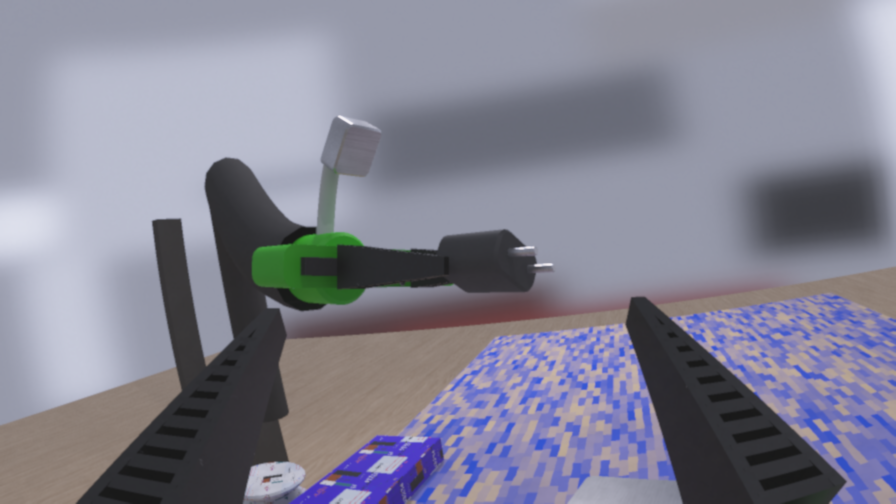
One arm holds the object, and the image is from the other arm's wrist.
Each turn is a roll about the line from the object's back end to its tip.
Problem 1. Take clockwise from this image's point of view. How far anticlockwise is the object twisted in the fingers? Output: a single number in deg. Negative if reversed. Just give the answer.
-25.0

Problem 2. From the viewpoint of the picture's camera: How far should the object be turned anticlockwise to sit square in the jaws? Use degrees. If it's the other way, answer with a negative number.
25.0

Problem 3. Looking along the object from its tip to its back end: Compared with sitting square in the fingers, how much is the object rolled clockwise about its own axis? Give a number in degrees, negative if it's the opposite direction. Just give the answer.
25.0

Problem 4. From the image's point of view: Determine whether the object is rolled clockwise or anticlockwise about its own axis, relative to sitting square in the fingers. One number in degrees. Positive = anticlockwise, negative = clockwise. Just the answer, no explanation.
-25.0
